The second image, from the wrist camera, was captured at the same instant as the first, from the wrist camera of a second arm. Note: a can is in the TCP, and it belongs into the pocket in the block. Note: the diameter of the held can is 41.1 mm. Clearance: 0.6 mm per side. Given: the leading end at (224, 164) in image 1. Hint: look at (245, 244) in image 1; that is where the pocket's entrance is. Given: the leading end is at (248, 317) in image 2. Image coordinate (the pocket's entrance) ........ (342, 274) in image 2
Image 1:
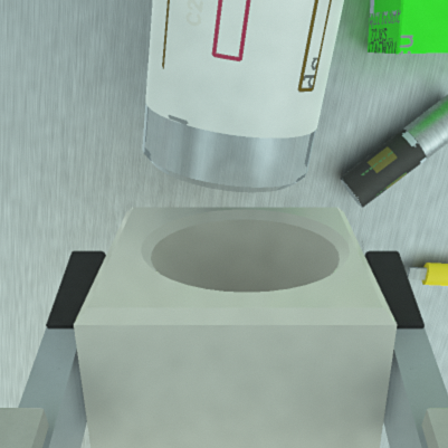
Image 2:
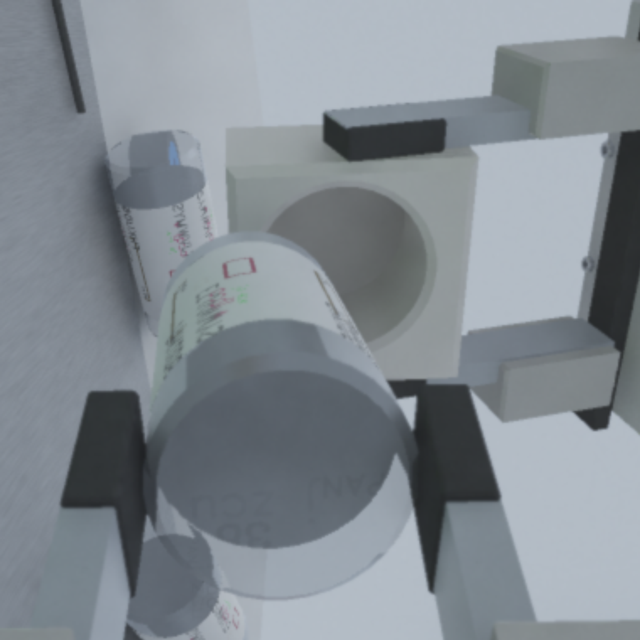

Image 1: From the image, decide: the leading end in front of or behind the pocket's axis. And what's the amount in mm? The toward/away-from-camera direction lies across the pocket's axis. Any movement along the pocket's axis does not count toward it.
23.2 mm behind
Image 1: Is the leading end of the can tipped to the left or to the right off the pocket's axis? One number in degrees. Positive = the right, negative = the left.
-8.3
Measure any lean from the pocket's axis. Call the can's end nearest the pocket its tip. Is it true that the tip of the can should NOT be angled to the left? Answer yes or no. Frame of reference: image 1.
yes
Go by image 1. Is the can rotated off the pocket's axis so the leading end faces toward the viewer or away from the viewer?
Away
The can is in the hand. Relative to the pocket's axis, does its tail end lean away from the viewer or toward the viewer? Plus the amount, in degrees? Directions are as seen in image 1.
2.6° toward
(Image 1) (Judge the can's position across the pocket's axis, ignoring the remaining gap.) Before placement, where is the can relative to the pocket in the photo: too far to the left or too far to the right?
It's too far to the left.
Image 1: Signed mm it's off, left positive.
4.8 mm
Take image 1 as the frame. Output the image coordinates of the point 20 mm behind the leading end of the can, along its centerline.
(236, 82)
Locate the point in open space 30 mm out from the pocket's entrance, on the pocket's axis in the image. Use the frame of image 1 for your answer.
(246, 107)
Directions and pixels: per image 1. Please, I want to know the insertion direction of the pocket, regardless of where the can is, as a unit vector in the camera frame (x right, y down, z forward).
[0.00, 0.89, 0.45]
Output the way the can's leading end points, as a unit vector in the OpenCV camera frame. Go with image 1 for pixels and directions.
[-0.14, 0.86, 0.48]
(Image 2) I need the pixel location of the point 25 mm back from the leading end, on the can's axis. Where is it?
(255, 351)
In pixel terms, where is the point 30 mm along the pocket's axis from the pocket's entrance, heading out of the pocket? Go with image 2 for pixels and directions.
(357, 328)
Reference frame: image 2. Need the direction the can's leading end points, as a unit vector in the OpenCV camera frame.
[-0.07, -0.39, 0.92]
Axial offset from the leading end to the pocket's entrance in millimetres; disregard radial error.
11.9 mm
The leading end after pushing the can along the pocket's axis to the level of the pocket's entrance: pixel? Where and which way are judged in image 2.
(247, 296)
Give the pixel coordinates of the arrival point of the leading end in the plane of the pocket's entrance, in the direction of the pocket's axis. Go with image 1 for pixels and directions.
(225, 209)
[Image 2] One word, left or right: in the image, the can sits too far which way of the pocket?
left
